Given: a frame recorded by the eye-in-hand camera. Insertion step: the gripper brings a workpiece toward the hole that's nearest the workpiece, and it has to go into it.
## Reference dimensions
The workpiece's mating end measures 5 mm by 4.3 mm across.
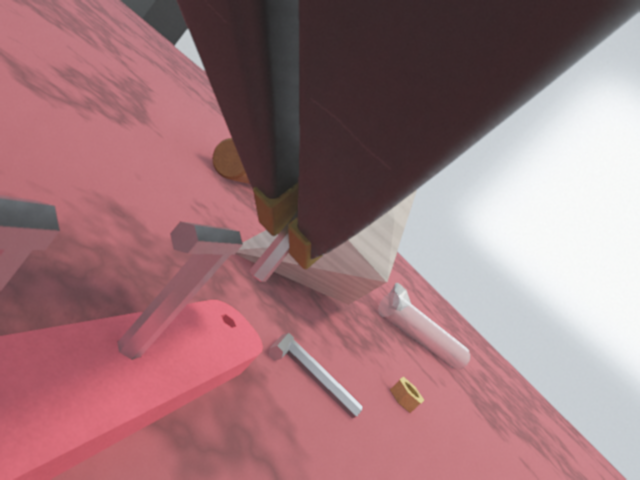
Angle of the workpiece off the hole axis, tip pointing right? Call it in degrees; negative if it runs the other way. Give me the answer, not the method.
3
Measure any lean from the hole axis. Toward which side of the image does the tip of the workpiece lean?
Right
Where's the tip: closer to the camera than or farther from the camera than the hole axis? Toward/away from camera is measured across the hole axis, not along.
Closer
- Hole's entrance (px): (228, 320)
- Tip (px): (256, 276)
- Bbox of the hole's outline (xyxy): [221, 314, 236, 327]
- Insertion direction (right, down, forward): [-0.67, 0.72, 0.16]
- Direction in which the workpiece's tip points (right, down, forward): [-0.63, 0.77, 0.07]
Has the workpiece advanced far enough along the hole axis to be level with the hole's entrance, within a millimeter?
No
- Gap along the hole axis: 15.9 mm
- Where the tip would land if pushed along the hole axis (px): (217, 320)
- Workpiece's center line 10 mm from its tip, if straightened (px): (282, 248)
